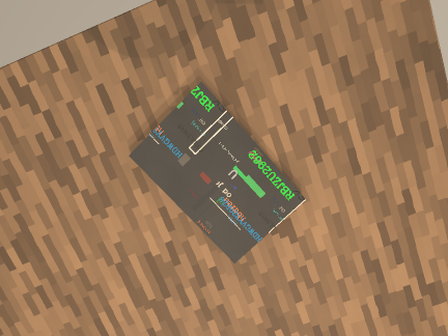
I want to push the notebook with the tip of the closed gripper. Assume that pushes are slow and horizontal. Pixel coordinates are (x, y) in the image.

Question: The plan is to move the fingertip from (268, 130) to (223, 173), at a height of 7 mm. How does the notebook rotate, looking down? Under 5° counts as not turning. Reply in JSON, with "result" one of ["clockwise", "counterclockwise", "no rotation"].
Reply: {"result": "no rotation"}
